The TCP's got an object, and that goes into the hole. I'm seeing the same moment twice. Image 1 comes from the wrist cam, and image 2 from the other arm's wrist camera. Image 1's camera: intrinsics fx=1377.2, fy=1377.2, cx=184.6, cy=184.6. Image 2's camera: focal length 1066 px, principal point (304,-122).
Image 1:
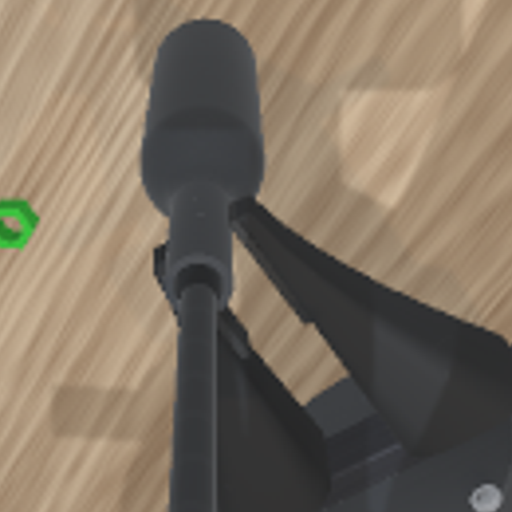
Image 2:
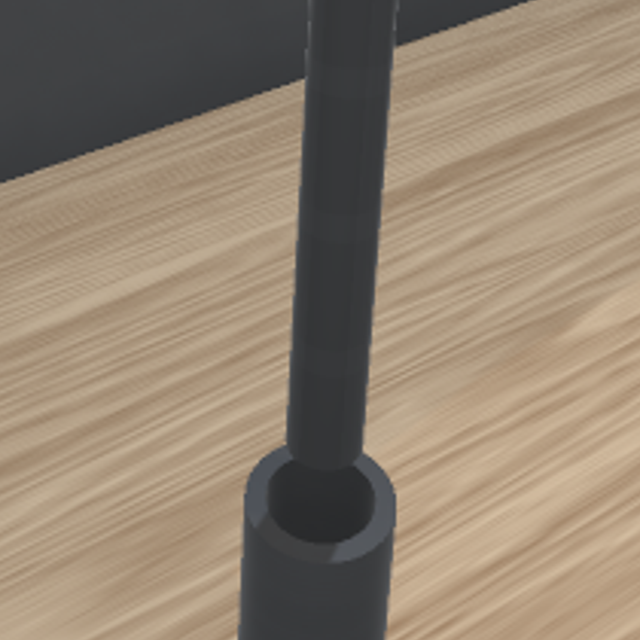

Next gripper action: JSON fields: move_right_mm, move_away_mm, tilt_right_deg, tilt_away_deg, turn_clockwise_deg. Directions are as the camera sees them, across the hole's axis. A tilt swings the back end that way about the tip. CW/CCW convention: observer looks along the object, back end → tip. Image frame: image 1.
{"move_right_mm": 0.0, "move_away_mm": 0.0, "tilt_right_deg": 0, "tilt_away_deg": 0, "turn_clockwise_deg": 0}
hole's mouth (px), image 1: (198,286)
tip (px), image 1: (198,300)
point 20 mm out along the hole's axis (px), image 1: (196,350)
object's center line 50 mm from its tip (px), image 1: (192,498)
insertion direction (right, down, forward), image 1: [0.02, -0.36, 0.93]
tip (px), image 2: (324,439)
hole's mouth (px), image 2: (320,497)
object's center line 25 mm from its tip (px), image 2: (347,92)
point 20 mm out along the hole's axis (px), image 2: (338,233)
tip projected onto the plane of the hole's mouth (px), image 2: (320,497)
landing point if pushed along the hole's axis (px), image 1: (198,286)
